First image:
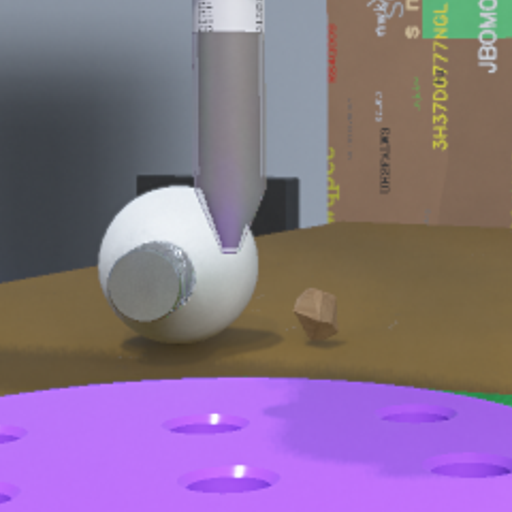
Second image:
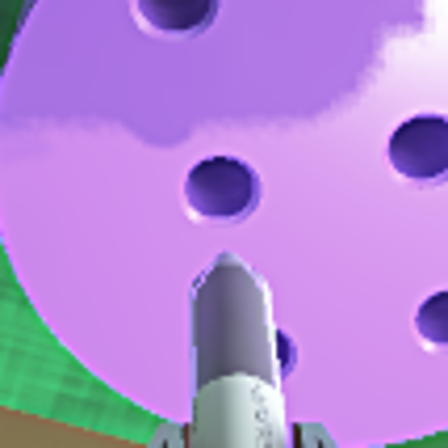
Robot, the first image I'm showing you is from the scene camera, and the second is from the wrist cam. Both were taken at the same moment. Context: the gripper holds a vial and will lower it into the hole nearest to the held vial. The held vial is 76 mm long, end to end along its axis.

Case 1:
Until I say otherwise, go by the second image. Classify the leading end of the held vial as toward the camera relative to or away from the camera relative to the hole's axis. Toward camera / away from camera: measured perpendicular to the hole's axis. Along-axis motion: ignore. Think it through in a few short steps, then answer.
The second image: tip at (226, 258), hole at (219, 191)
The first image: tip at (230, 252), hole at (205, 423)
Let g be the gap along the axis, d the offset away from the second image's camera, and s the offset to the right in the second image
s ≈ 0.6 mm
In the second image it looks 10.7 mm out along the axis: 0.49 g + 0.87 d = 10.7
In the first image it looks 29.2 mm out along the axis: 0.98 g + 0.01 d - 0.22 s = 29.2
Solving: g = 30.0 mm, d = -4.6 mm
Answer: Toward
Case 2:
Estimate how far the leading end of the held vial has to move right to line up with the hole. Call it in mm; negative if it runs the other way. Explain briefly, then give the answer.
Tip at (226, 258), hole at (219, 191)
Gap along the axis ≈ 30.1 mm
Pushed straight in, it lands at (221, 169)
Its miss has a component of 3.1 px right
Scale that way ≈ 5.5 px/mm
Offset = 3.1 / 5.5 = 0.6 mm
Answer: -0.6
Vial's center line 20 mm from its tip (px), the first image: (229, 137)
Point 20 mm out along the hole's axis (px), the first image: (204, 310)
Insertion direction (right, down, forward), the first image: [0.00, 1.00, 0.08]
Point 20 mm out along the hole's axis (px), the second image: (222, 249)
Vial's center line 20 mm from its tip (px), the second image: (231, 333)
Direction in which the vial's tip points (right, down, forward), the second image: [0.00, -0.46, 0.89]
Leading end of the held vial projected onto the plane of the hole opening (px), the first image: (231, 424)
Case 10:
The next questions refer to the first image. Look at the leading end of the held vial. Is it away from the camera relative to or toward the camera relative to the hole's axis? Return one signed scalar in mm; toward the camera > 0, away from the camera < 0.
0.8
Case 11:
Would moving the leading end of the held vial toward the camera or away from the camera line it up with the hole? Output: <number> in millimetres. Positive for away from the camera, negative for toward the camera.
0.8
